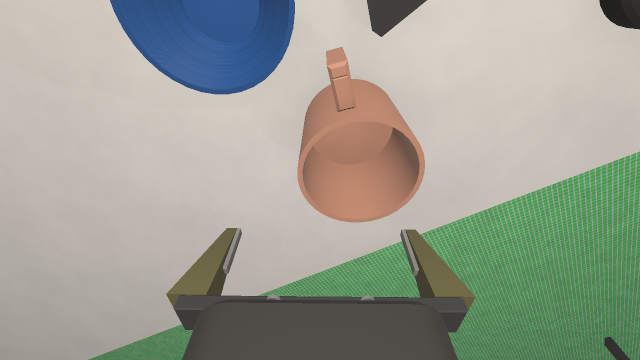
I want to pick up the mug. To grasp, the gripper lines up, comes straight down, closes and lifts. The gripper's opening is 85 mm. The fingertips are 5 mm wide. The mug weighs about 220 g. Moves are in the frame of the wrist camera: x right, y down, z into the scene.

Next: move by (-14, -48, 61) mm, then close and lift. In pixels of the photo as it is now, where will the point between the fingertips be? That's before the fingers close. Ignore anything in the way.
(302, 152)

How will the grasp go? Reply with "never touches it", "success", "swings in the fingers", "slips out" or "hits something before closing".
success

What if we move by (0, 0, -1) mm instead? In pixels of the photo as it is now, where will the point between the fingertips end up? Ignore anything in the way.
(321, 232)

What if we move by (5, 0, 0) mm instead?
(330, 231)

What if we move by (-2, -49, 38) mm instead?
(317, 147)

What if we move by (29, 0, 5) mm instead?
(373, 229)
